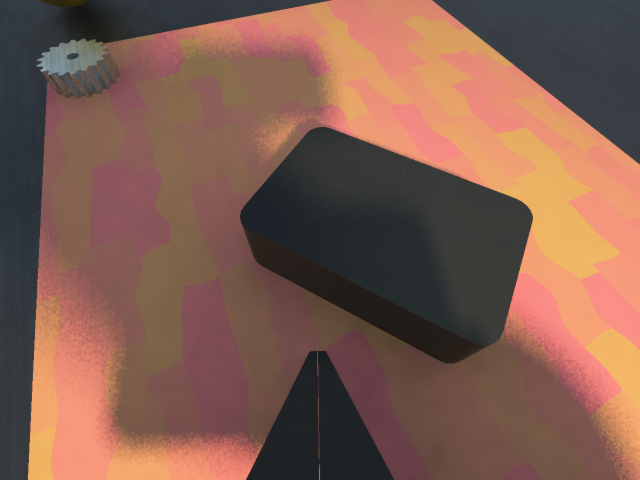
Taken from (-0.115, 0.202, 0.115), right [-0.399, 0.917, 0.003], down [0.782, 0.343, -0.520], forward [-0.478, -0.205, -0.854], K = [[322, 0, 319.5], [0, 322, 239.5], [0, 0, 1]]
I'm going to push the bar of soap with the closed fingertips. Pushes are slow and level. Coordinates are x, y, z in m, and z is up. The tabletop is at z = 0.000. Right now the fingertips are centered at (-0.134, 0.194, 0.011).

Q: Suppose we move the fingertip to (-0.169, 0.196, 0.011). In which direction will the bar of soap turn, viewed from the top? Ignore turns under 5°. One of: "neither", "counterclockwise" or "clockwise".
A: neither

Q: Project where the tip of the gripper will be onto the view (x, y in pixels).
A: (364, 265)

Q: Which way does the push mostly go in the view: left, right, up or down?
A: up

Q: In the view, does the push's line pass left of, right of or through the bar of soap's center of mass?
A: Through it
